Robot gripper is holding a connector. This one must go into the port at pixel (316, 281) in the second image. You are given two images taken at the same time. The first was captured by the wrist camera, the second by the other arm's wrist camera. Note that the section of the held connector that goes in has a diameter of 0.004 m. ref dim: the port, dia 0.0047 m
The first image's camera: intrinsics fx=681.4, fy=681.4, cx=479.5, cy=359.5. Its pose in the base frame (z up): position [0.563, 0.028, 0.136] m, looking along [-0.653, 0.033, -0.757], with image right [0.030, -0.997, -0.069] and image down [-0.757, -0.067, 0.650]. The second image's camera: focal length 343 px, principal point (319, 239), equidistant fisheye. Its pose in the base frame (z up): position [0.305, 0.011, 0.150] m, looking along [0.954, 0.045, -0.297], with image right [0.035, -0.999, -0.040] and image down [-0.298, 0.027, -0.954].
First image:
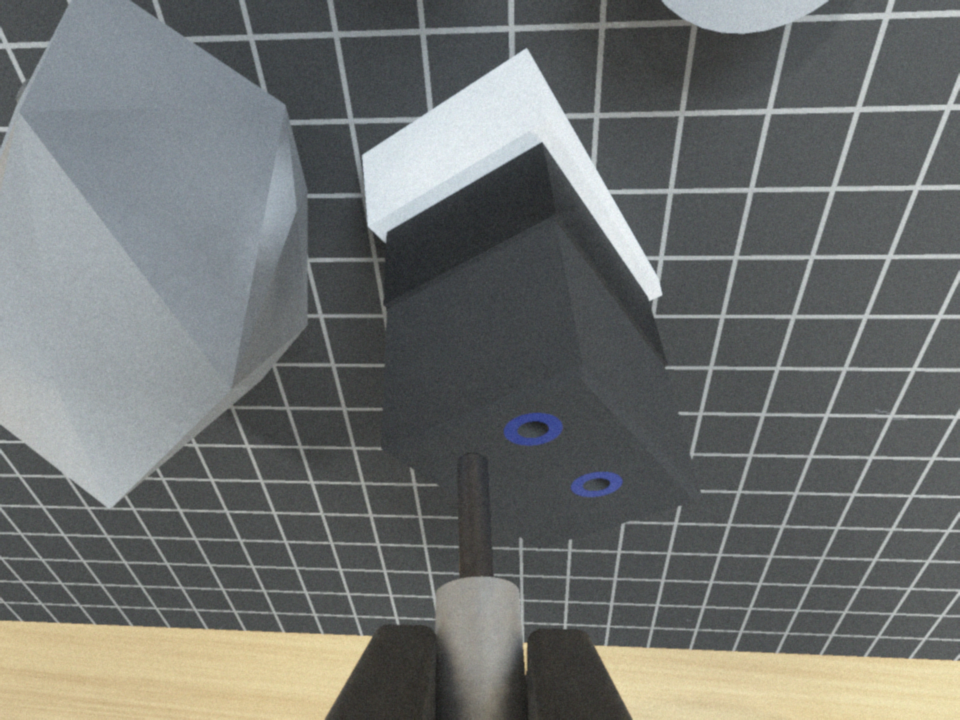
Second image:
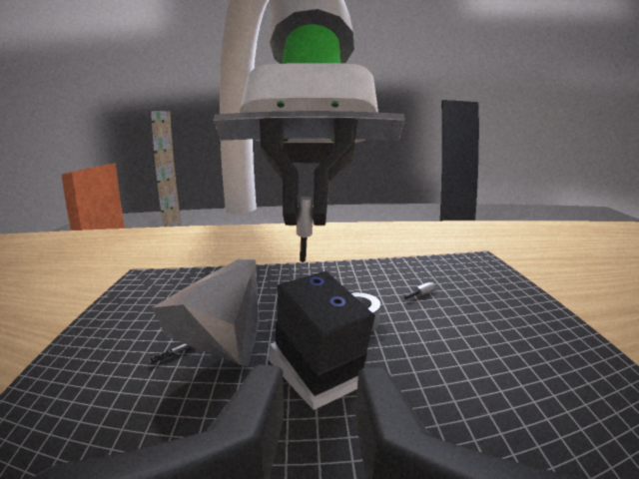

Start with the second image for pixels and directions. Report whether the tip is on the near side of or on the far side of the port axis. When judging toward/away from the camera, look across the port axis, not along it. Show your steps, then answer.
The second image: tip at (302, 261), port at (316, 281)
The first image: tip at (472, 458), port at (533, 429)
Let g be the gap along the axis, d the offset away from the second image's camera, and s the offset to the right in the second image
s ≈ -9.4 mm
In the second image it looks 11.1 mm out along the axis: 0.82 g + 0.57 d + 0.02 s = 11.1
In the first image it looks 2.8 mm out along the axis: 0.85 g - 0.53 d + 0.07 s = 2.8
Solving: g = 8.7 mm, d = 7.4 mm
Final answer: Far side
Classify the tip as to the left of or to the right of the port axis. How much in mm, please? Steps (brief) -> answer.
Tip at (302, 261), port at (316, 281)
Gap along the axis ≈ 8.6 mm
Pushed straight in, it lands at (301, 273)
Its miss has a component of 15.6 px left
Scale that way ≈ 1.67 px/mm
Offset = 15.6 / 1.67 = 9.3 mm
Final answer: 9.3 mm left
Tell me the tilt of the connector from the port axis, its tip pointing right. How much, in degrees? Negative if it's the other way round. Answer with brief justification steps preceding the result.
Tip at (302, 261)
30 mm back along its center line: (305, 214)
If it were straight, that would be at (305, 215)
The difference has a component of 0.8 px left
At about 1.8 px/mm, that's 0.8 / 1.8 = 0.4 mm
Its tail end leans asin(0.4 / 30) = 1° that way, so its tip points right
Final answer: 1
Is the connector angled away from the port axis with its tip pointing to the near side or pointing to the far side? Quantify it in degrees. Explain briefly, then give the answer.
Tip at (302, 261)
30 mm back along its center line: (305, 214)
If it were straight, that would be at (305, 215)
The difference has a component of 0.9 px to the far side
At about 0.73 px/mm, that's 0.9 / 0.73 = 1.2 mm
Its tail end leans asin(1.2 / 30) = 2° that way, so its tip points to the near side
Final answer: 2° to the near side
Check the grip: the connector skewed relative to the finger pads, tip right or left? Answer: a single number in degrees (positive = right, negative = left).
-4
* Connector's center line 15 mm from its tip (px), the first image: (476, 568)
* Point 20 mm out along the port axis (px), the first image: (549, 561)
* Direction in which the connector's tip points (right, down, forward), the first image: [-0.04, -0.75, 0.65]
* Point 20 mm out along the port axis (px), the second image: (319, 252)
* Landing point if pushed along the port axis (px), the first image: (469, 403)
